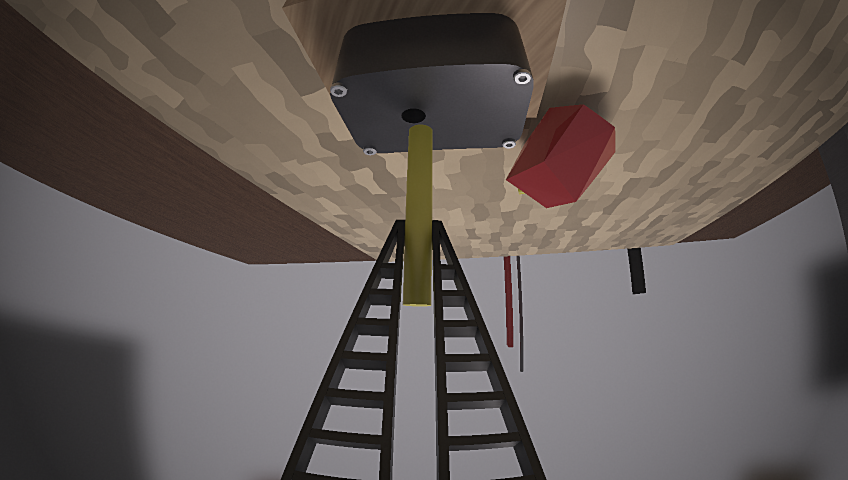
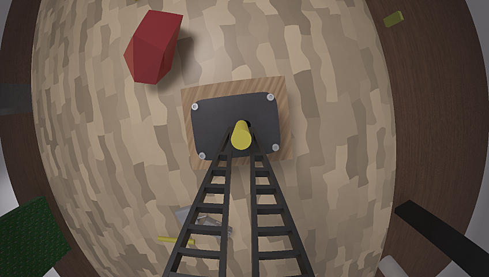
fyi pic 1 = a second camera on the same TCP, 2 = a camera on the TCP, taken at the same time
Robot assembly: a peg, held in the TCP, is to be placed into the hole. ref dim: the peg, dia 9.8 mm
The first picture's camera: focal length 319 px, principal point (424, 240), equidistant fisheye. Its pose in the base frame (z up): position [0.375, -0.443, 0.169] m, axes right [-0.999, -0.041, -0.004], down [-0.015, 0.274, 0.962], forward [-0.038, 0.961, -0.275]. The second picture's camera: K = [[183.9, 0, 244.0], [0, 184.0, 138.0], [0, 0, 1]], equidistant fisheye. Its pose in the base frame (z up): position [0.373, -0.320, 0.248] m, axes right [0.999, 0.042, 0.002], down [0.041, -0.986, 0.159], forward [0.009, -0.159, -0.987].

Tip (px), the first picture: (420, 131)
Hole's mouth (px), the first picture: (413, 116)
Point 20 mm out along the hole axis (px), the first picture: (412, 155)
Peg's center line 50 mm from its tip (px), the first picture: (418, 249)
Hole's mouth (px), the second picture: (245, 125)
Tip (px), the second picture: (241, 125)
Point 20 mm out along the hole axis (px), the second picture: (245, 128)
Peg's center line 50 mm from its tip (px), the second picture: (241, 134)
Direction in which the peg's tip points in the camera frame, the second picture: [-0.01, -0.16, 0.99]
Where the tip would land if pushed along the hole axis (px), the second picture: (241, 125)
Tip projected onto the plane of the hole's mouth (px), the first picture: (421, 117)

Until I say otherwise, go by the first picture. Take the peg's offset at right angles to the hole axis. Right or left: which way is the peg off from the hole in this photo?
It's off to the right.

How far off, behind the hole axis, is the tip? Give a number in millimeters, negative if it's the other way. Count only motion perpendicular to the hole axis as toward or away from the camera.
1

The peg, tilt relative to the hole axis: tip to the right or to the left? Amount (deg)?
Right, 0.7°
